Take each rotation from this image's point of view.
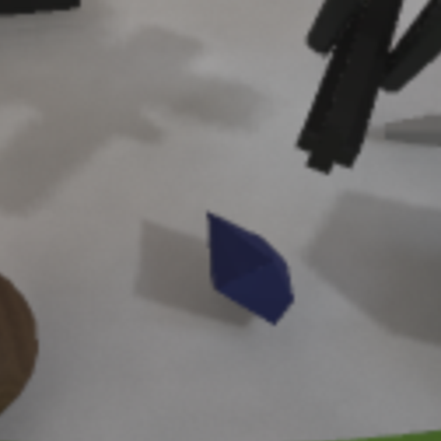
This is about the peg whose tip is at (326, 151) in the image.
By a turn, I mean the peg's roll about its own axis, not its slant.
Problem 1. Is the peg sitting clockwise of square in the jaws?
No
